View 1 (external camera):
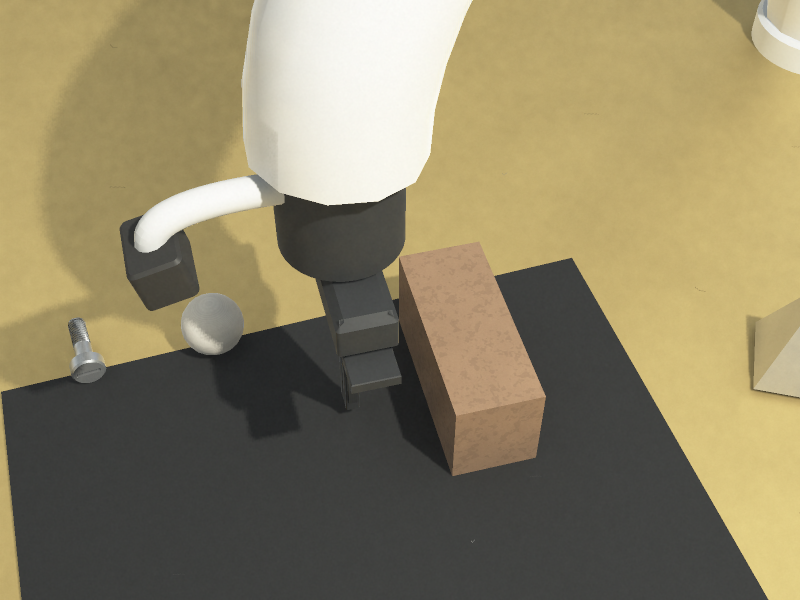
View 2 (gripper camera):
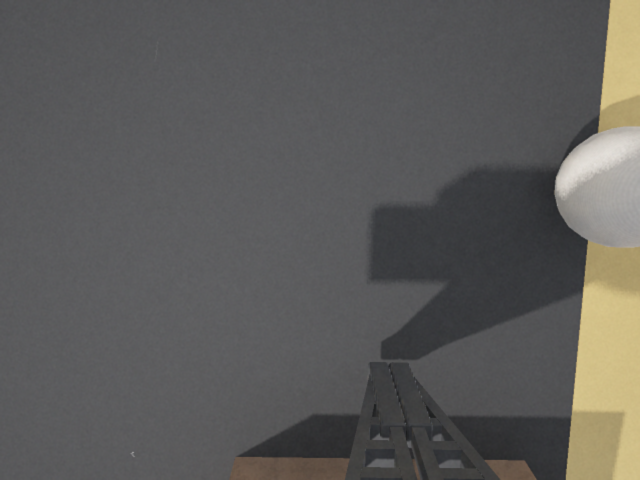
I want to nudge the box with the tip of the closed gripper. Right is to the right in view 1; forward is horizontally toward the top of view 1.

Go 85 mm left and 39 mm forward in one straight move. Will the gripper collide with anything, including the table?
Yes.
